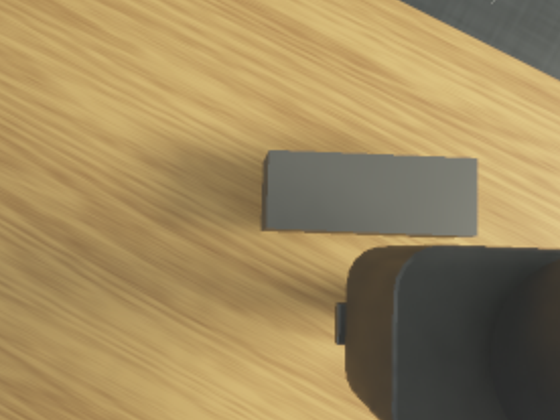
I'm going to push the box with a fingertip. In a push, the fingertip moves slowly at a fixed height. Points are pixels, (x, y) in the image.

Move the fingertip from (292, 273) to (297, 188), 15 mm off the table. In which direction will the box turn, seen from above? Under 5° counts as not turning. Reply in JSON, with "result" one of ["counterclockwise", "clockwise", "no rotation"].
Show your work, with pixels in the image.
In the image, it goes mostly up.
The center of mass is at (362, 196).
The push's line passes left of the center of mass.
Pushing up, left of the center of mass, turns it clockwise.
Answer: {"result": "clockwise"}
